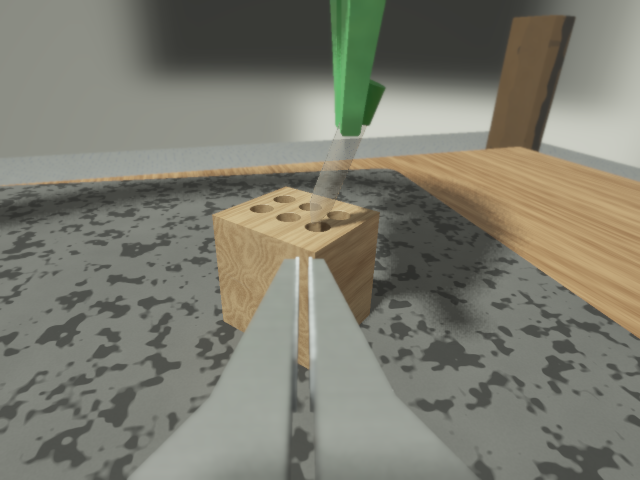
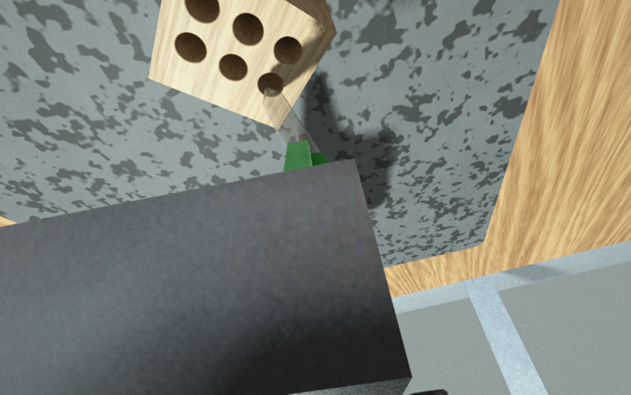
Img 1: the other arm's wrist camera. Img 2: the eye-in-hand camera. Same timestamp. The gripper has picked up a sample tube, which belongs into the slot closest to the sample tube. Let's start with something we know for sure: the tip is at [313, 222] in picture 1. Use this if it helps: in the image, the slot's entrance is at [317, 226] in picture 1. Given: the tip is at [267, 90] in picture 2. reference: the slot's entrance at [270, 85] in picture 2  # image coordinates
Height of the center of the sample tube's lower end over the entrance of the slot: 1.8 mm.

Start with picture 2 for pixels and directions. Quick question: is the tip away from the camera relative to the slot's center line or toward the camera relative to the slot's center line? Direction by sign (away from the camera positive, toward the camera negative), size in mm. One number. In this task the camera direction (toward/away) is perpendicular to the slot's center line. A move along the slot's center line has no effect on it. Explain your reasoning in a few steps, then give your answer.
Picture 2: tip at [267, 90], slot at [270, 85]
Picture 1: tip at [313, 222], slot at [317, 226]
Let g be the gap along the axis, d the offset away from picture 2's camera, and s the offset to the right in picture 2
s ≈ -1.4 mm
In picture 2 it looks 1.8 mm out along the axis: 0.52 g + 0.86 d + 0.01 s = 1.8
In picture 1 it looks 1.3 mm out along the axis: 0.91 g - 0.41 d - 0.08 s = 1.3
Solving: g = 1.8 mm, d = 1.0 mm
So: 1.0
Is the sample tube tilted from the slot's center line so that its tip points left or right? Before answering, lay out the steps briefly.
Tip at [267, 90]
20 mm back along its center line: [286, 123]
If it were straight, that would be at [267, 124]
The difference has a component of 19.5 px right
At about 3.0 px/mm, that's 19.5 / 3.0 = 6.5 mm
Its tail end leans asin(6.5 / 20) = 19° that way, so its tip points left
So: Left
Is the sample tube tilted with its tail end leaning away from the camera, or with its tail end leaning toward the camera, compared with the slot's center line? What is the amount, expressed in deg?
Away, 1°
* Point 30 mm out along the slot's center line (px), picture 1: [319, 146]
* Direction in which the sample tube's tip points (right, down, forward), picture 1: [-0.34, 0.80, 0.49]
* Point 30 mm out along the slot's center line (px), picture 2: [271, 138]
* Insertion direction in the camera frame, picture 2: [-0.11, -0.79, 0.61]
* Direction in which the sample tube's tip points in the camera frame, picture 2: [-0.42, -0.75, 0.51]
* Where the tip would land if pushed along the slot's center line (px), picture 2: [267, 87]
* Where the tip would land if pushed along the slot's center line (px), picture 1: [313, 227]
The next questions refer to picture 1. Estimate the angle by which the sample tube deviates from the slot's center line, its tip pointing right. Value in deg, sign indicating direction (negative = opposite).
-18
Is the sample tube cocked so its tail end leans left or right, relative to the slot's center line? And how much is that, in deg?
Right, 18°
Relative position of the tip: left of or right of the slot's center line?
Left
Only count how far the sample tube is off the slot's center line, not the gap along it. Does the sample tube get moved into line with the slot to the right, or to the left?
right
